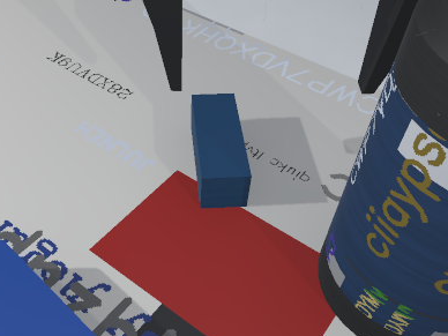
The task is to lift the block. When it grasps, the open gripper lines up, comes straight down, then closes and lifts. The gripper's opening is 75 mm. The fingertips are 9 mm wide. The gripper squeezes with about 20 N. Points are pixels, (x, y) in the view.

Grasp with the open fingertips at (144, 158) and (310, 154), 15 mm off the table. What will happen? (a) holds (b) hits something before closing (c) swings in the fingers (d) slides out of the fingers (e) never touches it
a
